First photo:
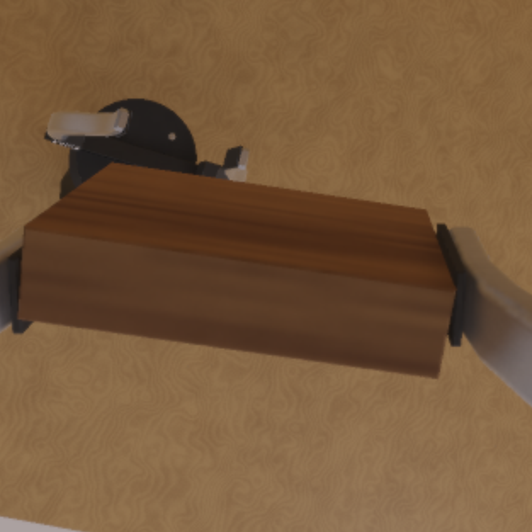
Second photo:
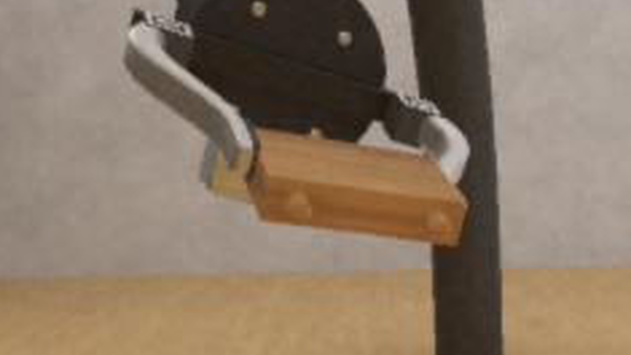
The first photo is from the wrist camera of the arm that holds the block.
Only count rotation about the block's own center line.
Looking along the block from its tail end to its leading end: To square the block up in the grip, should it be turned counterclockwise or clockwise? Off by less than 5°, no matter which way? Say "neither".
Counterclockwise
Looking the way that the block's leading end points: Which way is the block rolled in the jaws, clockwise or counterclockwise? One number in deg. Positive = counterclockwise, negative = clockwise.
-7
